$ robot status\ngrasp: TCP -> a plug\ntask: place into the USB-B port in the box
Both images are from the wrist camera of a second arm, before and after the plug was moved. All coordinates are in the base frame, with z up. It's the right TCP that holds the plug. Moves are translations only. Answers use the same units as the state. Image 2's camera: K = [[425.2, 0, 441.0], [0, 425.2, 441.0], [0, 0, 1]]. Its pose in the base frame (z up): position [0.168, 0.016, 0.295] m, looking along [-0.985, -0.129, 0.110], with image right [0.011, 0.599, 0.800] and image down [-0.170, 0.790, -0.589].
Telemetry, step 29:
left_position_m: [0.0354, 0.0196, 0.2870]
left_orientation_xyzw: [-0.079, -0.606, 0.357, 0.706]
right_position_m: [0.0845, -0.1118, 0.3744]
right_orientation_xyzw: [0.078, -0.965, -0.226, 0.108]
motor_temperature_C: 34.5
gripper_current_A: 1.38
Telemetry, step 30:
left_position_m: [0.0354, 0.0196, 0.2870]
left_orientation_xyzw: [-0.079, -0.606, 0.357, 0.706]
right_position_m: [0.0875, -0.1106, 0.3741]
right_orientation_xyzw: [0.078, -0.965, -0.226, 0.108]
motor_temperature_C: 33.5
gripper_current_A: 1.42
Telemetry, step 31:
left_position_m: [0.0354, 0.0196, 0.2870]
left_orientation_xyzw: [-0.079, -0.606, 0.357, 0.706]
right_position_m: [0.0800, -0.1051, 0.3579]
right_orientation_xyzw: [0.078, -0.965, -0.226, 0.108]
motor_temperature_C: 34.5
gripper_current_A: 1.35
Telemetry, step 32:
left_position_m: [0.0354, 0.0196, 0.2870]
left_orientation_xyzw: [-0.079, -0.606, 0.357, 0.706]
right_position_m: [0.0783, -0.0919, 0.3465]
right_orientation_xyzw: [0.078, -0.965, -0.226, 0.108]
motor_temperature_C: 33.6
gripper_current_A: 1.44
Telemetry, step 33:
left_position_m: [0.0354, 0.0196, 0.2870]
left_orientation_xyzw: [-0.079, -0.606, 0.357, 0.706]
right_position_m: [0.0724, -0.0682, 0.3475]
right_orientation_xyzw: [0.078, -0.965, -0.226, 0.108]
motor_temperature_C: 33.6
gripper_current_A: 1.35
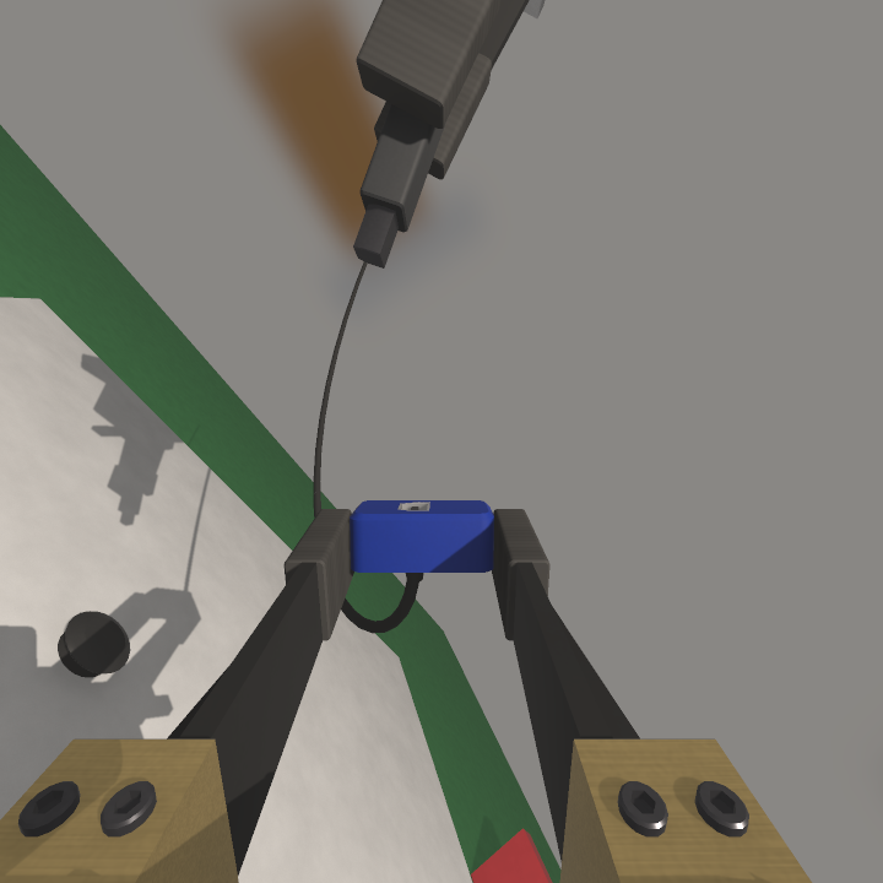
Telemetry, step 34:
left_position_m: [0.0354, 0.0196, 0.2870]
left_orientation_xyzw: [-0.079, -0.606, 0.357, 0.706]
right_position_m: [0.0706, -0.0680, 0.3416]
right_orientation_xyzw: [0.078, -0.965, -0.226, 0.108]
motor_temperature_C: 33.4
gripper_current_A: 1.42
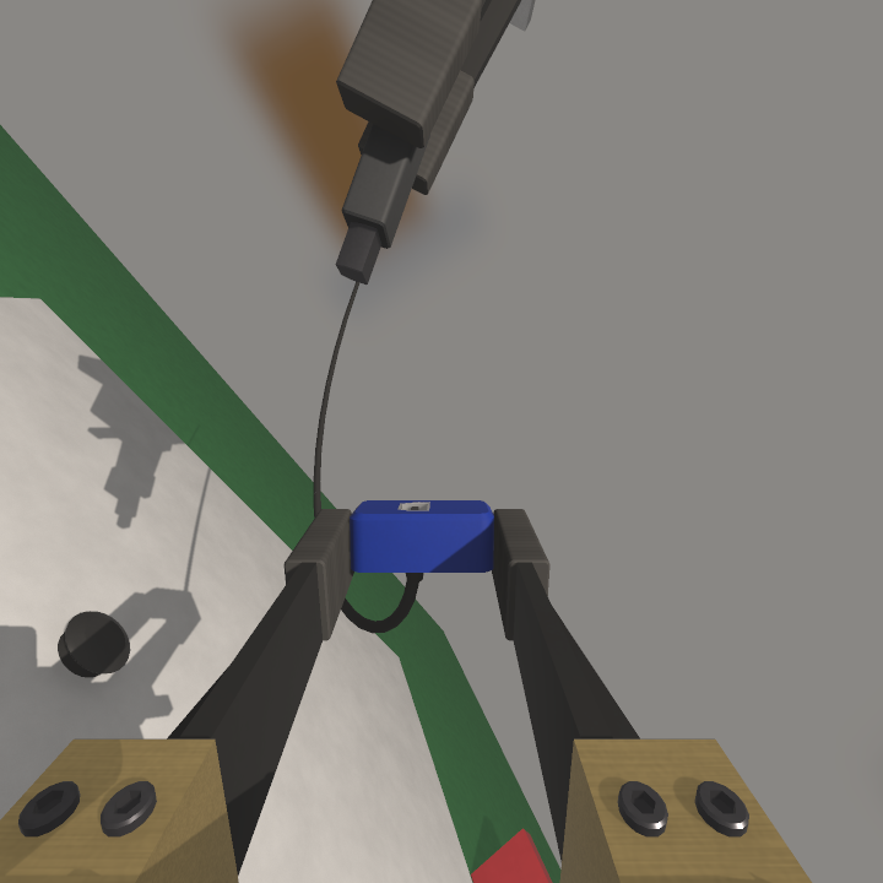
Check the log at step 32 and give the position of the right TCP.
[0.0783, -0.0919, 0.3465]
